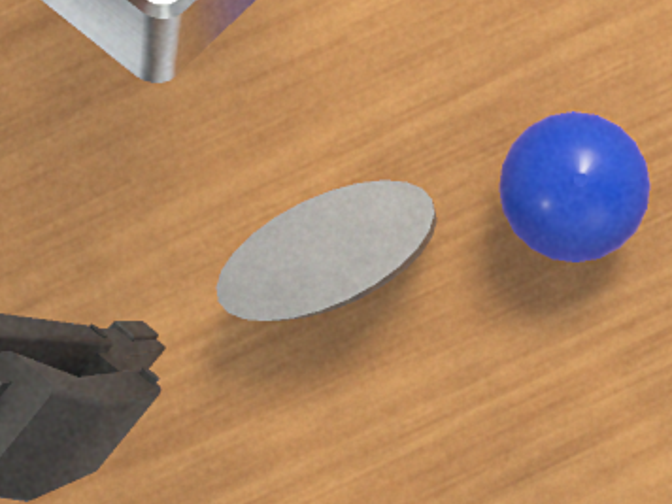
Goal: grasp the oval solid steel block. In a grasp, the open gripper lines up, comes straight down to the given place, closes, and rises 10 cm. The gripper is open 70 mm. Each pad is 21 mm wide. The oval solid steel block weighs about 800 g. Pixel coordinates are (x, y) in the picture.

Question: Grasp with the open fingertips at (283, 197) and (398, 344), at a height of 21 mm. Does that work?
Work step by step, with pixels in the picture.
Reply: Way in: clear.
The fingers overlap it by 20 mm from their tips.
Width at the pads: 39 mm
Once gripped, the pads press on it head-on.
Weight: about 800 g
Center of mass: (331, 252), 1 mm horizontally from the middle of where it's gripped
The pads can hold that.
Answer: Yes.
